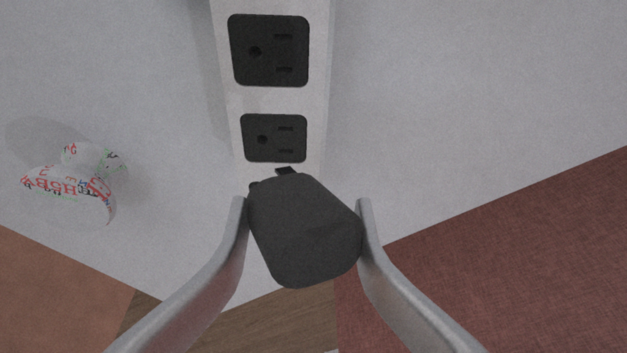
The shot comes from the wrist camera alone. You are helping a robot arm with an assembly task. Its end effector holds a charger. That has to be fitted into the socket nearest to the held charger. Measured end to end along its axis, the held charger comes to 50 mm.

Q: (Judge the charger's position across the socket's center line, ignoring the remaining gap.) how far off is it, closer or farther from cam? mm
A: closer, 1.4 mm
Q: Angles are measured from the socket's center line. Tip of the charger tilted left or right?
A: Left
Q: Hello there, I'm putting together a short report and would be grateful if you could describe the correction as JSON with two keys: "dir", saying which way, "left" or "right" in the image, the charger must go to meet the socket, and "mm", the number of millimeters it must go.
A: {"dir": "left", "mm": 0.9}
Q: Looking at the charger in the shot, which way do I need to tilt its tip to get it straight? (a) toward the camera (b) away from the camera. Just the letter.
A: a
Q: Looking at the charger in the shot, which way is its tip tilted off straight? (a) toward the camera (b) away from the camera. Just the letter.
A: b
